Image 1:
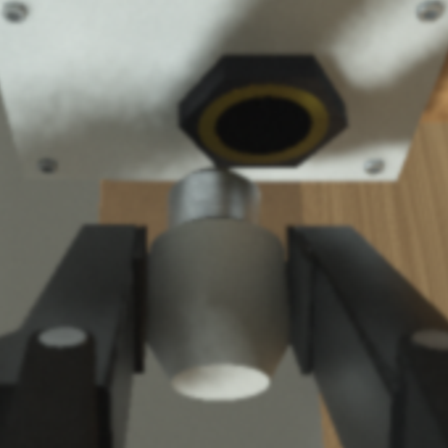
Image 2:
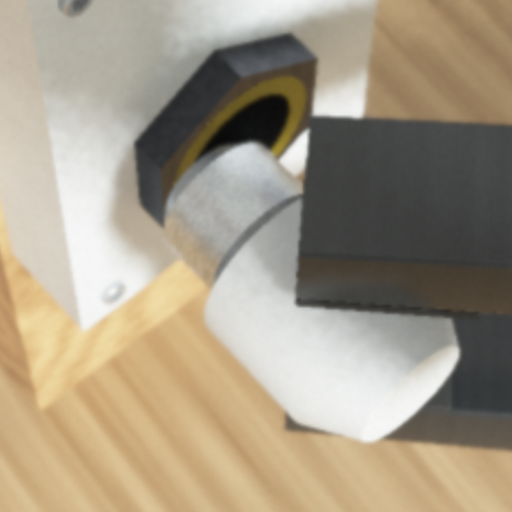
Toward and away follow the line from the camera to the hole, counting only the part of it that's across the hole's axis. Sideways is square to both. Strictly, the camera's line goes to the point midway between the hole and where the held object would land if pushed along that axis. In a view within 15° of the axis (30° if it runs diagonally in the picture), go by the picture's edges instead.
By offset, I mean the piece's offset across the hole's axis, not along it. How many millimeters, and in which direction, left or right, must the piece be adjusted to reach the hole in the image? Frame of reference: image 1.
9 mm, right
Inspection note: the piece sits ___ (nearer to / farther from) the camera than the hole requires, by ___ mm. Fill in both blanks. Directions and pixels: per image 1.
Farther from, 10 mm
